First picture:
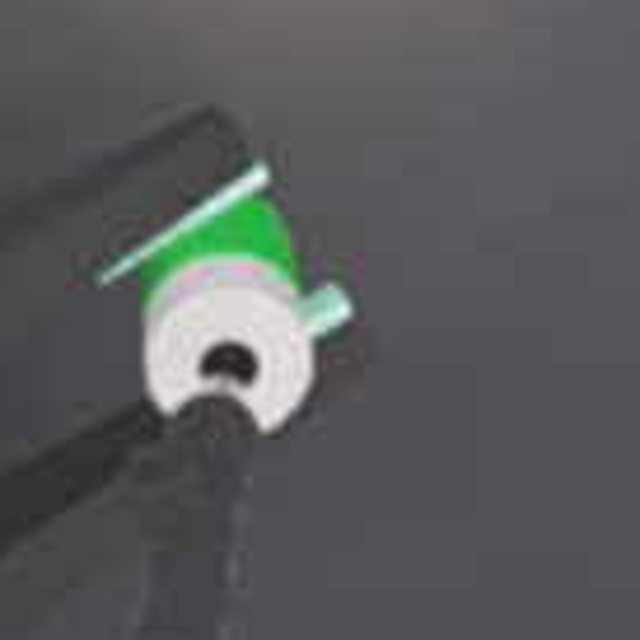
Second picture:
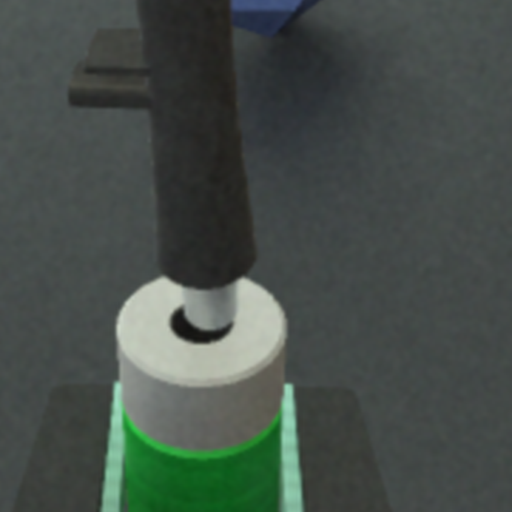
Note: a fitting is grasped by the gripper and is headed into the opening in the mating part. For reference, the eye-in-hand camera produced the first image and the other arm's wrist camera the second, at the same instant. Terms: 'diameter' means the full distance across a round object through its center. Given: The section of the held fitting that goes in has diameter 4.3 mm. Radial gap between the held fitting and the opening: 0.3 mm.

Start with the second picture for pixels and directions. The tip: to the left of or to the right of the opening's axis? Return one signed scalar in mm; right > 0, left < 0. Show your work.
Tip at (211, 310), opening at (201, 321)
Gap along the axis ≈ 2.5 mm
Pushed straight in, it lands at (211, 334)
Its miss has a component of 9.8 px right
Scale that way ≈ 12.48 px/mm
Offset = 9.8 / 12.48 = 0.8 mm
So: 0.8
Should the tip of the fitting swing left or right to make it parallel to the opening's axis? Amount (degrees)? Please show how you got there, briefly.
Tip at (211, 310)
20 mm back along its center line: (193, 112)
If it were straight, that would be at (210, 93)
The difference has a component of 17.5 px left
At about 14.53 px/mm, that's 17.5 / 14.53 = 1.2 mm
Its tail end leans asin(1.2 / 20) = 3° that way, so its tip points right
So: left, 3°
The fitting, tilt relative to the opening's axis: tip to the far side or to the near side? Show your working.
If it were straight, the fitting would be seen about 48° from end-on
It's seen about 42° from end-on
Its tail end leans 48 - 42 = 6° to the near side, so its tip points to the far side
So: far side
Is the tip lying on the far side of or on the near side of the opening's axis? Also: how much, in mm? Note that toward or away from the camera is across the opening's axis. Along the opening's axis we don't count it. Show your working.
The second picture: tip at (211, 310), opening at (201, 321)
The first picture: tip at (220, 397), opening at (228, 367)
Let g be the gap along the axis, d the offset away from the second picture's camera, and s the offset to the right in the second picture
s ≈ 0.8 mm
In the second picture it looks 0.9 mm out along the axis: 0.74 g + 0.67 d = 0.9
In the first picture it looks -1.0 mm across the axis (right is positive): 0.9 d + 0.43 s = -1.0
Solving: g = 2.6 mm, d = -1.5 mm
So: near side, 1.5 mm
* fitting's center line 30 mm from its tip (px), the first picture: (185, 597)
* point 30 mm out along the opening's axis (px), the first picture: (250, 559)
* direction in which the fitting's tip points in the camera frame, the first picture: [0.15, -0.48, 0.87]
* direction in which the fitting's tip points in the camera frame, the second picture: [0.07, 0.76, 0.65]
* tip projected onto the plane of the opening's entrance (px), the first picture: (219, 383)
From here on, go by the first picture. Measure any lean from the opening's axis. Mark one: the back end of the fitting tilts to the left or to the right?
left
